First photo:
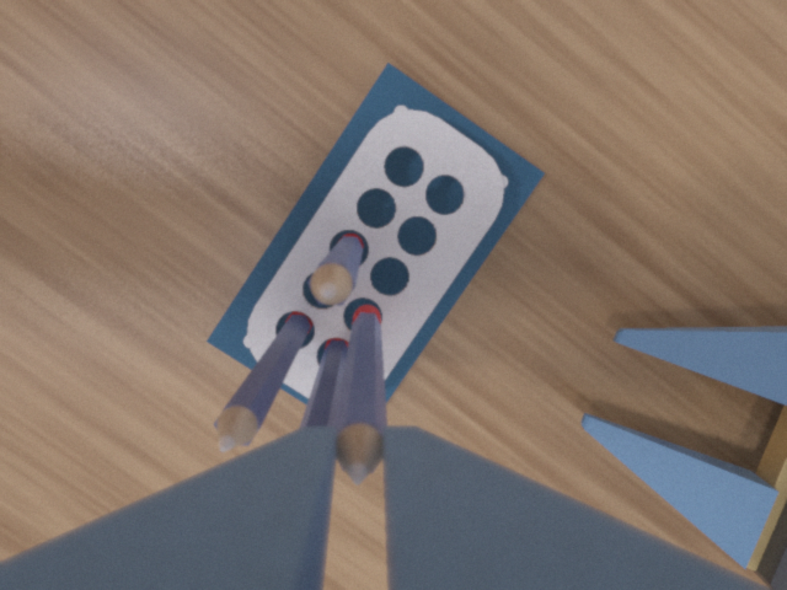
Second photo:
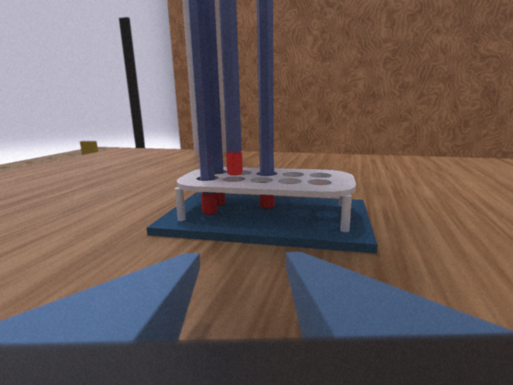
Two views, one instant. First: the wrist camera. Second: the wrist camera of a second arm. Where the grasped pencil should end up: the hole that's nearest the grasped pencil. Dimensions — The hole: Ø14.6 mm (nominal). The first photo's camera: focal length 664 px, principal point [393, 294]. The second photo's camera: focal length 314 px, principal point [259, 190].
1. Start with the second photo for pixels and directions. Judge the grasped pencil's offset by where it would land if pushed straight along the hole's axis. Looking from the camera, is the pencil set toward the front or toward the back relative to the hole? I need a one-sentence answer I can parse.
It is set toward the front.
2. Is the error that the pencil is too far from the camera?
No
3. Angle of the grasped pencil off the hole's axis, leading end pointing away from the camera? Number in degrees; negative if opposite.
0
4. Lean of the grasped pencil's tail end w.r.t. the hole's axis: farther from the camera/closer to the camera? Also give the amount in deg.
0°
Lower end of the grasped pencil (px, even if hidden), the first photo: [367, 317]
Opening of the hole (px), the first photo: [362, 317]
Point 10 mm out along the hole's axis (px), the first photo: [362, 321]
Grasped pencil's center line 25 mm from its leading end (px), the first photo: [366, 330]
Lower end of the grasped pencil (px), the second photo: [235, 174]
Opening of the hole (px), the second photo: [234, 179]
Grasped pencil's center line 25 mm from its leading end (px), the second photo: [233, 134]
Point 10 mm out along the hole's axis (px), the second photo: [233, 163]
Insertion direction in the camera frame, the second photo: [0.02, 0.96, 0.28]
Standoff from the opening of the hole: 4 mm
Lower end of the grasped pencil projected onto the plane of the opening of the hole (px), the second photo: [235, 179]
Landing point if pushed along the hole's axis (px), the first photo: [367, 316]
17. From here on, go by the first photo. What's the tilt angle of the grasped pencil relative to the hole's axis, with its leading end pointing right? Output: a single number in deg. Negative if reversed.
0
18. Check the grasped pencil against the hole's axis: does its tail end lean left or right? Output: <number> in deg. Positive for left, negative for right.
0
